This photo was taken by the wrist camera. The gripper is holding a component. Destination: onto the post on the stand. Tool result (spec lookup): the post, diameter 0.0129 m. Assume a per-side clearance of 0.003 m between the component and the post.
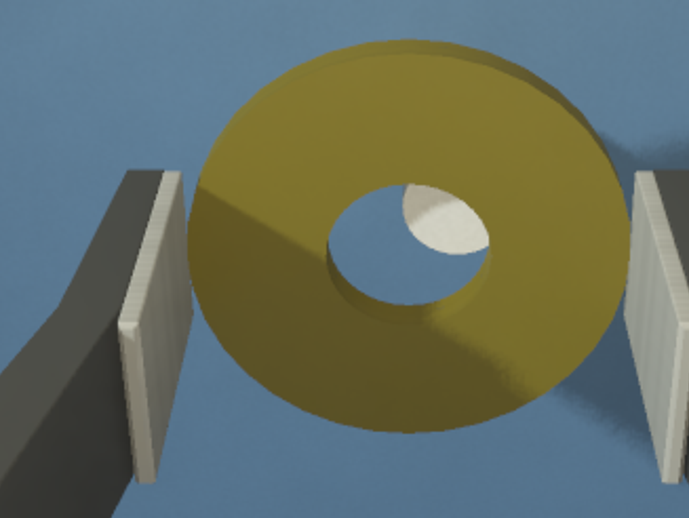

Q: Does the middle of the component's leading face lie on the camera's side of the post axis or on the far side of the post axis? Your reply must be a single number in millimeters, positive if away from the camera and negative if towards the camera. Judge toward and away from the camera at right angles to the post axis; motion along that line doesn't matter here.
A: +3
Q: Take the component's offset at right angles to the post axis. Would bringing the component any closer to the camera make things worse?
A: No
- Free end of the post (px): (458, 206)
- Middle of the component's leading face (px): (408, 237)
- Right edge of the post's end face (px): (513, 205)
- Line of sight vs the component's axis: 31°
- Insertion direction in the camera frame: [0.00, -0.45, 0.89]
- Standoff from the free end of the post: 2 mm
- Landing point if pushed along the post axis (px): (408, 230)
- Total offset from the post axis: 7 mm
